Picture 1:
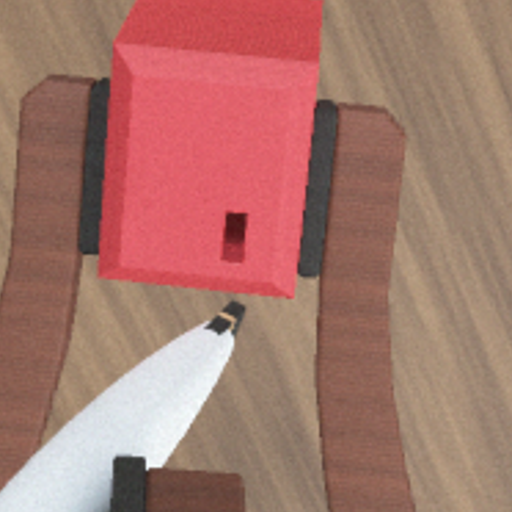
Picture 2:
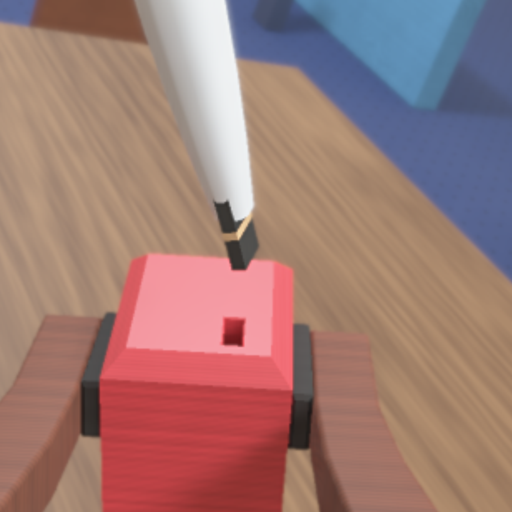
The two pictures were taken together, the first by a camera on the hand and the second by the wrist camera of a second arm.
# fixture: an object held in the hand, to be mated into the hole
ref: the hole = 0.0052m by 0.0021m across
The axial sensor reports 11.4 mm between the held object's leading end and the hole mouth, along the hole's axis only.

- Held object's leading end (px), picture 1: x=232, y=323
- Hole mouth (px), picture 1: x=233, y=238
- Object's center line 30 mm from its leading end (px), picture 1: x=107, y=455
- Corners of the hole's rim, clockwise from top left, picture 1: x=224, y=211, x=247, y=214, x=242, y=264, x=220, y=262
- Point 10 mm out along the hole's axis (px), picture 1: x=227, y=274
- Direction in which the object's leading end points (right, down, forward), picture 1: [0.36, -0.28, 0.89]
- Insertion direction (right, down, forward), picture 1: [0.10, -0.32, 0.94]
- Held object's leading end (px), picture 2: x=245, y=259
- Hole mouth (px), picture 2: x=233, y=331
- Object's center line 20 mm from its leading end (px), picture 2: x=198, y=70
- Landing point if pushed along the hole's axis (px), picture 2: x=240, y=354
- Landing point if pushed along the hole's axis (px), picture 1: x=239, y=279

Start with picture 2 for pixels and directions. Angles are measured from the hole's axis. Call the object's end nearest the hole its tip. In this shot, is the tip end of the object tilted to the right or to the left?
It's tilted to the right.

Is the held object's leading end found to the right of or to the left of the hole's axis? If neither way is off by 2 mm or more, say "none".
none

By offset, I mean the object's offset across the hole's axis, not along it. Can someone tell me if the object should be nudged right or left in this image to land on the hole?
It should be nudged left.

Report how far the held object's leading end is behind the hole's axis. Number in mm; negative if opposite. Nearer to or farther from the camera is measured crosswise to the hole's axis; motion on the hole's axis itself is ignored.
-4.2

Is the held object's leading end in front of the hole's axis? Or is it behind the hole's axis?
In front

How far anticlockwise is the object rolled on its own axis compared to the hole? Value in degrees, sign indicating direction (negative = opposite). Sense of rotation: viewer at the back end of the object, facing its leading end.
-15
